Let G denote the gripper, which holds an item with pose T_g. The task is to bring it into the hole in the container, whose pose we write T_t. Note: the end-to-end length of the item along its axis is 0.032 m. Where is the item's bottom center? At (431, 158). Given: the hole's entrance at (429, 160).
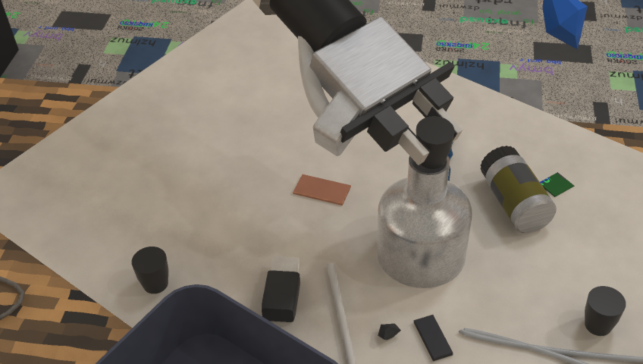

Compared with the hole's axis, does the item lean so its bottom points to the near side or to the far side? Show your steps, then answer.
If it were straight, the item would be seen about 46° from end-on
It's seen about 42° from end-on
Its rear end leans 46 - 42 = 4° to the near side, so its bottom points to the far side
Final answer: Far side

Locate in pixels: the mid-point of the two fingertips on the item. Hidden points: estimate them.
(440, 147)

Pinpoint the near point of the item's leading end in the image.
(430, 169)

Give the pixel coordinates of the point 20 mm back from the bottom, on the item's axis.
(433, 141)

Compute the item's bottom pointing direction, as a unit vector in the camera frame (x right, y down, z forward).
[0.01, 0.64, 0.77]

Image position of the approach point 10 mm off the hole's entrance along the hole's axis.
(429, 151)

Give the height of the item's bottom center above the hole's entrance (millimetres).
2.0

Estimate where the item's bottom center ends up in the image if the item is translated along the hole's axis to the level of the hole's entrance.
(431, 160)

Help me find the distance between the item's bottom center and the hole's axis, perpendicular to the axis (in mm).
1.8
